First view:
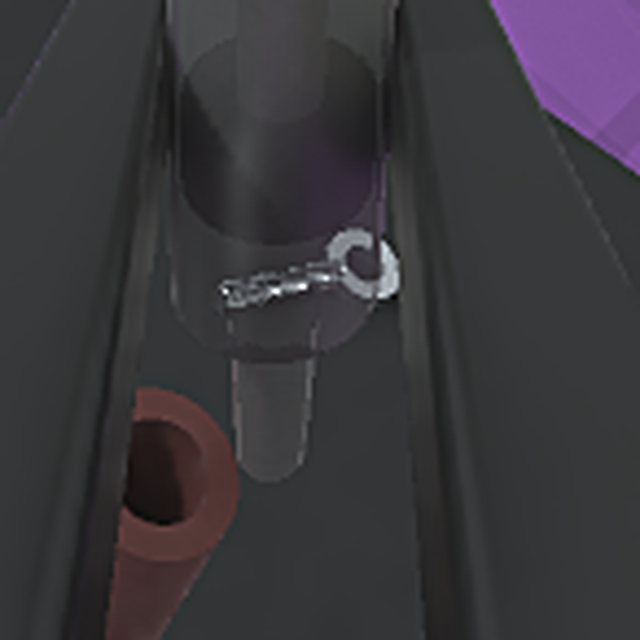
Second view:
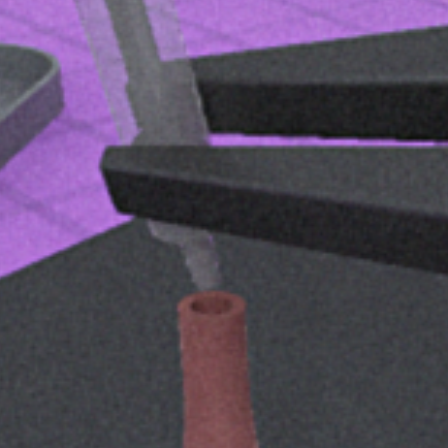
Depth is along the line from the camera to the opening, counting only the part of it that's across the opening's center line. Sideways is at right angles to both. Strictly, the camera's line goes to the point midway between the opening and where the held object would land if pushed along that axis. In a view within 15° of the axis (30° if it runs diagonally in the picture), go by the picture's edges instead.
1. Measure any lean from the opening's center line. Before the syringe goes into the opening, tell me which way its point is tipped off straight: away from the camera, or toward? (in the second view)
Away

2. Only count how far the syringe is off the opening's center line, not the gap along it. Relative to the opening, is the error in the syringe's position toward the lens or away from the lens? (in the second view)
Away from the lens

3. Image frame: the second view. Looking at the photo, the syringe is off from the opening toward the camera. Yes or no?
No

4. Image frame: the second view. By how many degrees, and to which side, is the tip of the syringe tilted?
9° to the right
